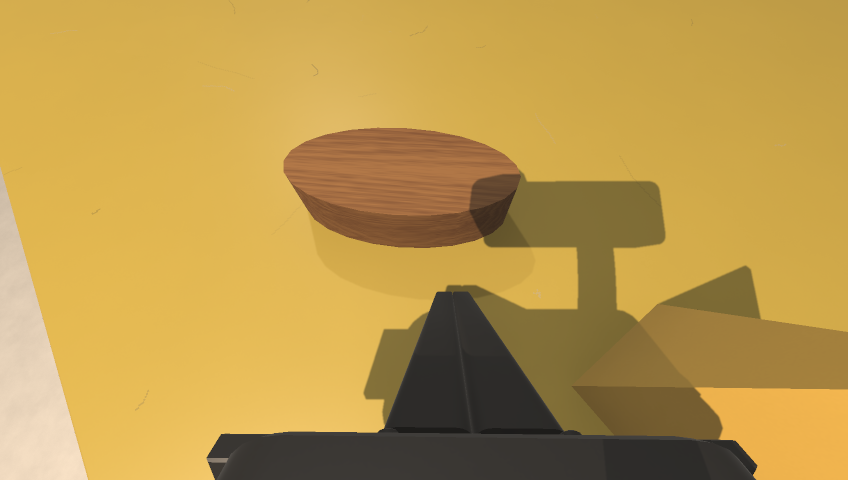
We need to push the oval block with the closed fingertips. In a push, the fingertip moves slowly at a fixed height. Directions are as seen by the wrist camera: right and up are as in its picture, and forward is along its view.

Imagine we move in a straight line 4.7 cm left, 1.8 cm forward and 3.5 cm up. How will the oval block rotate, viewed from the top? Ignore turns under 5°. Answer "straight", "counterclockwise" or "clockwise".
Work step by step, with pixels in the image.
The push goes from [452, 296] to [348, 213].
In the image, it goes mostly left.
The center of mass is at [402, 189]. Projected to the push's height, it's at [403, 195].
The push's line passes below the center of mass.
Pushing left, below the center of mass, turns it clockwise.
Answer: clockwise

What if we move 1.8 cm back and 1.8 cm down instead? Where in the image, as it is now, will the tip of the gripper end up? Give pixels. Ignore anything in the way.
[456, 354]

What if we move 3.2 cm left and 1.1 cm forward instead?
[379, 291]

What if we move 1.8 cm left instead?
[410, 296]
